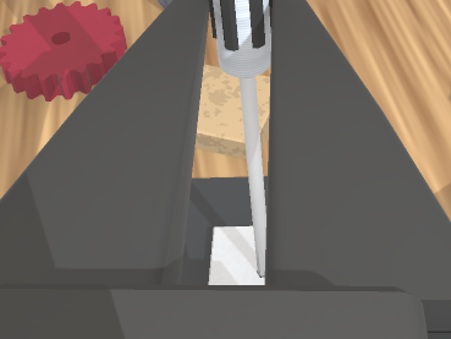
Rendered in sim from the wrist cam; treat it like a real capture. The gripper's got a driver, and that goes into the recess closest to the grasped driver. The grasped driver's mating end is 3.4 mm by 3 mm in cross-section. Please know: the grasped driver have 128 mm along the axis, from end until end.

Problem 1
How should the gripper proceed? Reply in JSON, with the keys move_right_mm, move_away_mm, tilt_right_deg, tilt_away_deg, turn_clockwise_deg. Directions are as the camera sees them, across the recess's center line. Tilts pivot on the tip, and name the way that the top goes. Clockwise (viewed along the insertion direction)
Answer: {"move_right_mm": 0.0, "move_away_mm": 0.1, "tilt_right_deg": 0, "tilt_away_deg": 0, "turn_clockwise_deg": 0}
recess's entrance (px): x=264, y=271
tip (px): x=264, y=271
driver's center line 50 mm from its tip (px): x=252, y=136
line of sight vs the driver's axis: 35°

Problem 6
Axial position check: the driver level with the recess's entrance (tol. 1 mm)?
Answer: yes
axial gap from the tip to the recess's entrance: 0.0002 m
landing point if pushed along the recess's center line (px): x=264, y=271
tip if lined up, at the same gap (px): x=264, y=271
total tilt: 0°
